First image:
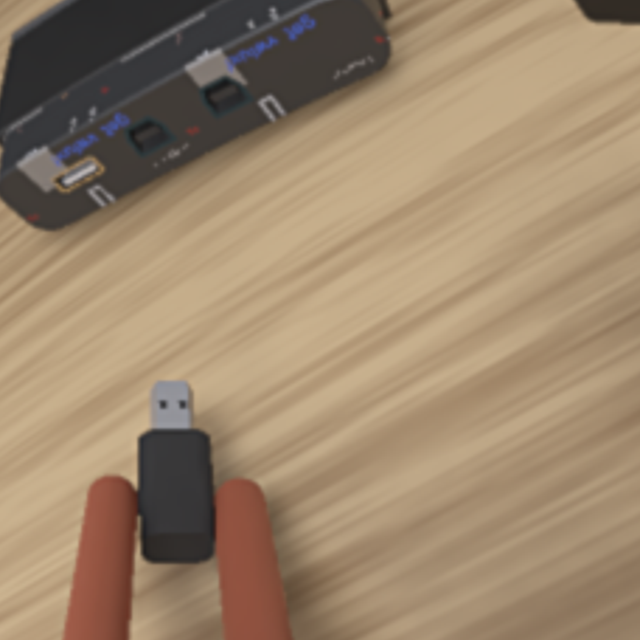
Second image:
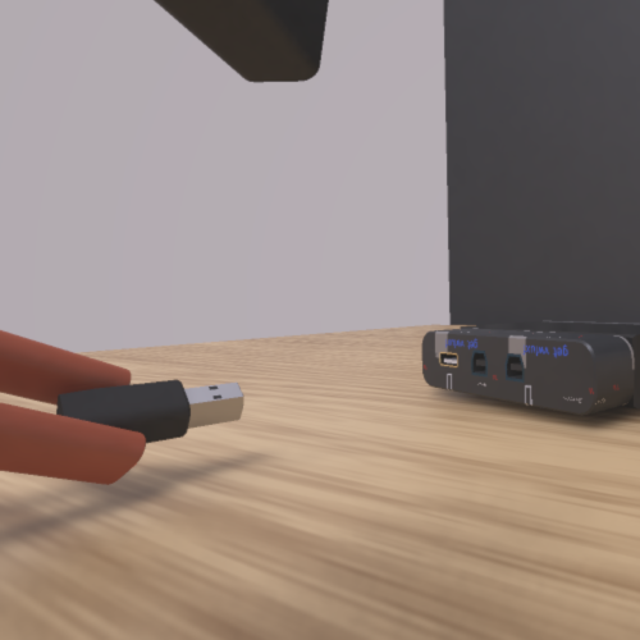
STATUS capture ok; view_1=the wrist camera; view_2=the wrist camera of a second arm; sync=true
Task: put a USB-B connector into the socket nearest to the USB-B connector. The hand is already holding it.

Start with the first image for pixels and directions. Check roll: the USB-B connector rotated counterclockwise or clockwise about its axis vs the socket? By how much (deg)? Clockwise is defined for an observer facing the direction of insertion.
clockwise, 36°
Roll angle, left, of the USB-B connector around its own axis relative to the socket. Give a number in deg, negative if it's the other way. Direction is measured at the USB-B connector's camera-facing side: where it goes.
-36
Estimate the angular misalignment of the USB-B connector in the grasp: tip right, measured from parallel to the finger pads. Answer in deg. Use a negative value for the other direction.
-3
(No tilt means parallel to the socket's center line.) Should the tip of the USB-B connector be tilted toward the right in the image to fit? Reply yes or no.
yes
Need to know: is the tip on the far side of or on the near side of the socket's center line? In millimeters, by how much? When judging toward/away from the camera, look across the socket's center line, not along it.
near side, 4.4 mm
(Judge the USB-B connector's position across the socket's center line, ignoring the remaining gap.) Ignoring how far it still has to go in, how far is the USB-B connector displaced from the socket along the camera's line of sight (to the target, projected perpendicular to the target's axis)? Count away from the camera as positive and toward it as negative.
-4.4 mm
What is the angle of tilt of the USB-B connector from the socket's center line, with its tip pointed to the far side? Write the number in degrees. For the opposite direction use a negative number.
+2
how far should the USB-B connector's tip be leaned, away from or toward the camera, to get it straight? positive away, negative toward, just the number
-2°
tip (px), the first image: (171, 392)
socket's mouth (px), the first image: (147, 135)
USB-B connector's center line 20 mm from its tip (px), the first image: (175, 482)
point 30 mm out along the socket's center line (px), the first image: (144, 218)
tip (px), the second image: (238, 399)
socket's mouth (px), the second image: (479, 363)
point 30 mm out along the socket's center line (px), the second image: (406, 372)
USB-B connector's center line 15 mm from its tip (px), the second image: (167, 409)
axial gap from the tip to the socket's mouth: 81.6 mm
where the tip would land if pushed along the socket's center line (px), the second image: (491, 364)
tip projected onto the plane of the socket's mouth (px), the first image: (173, 122)
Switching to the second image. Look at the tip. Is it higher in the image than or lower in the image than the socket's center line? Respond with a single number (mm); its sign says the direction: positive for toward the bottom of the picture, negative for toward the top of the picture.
+1.3
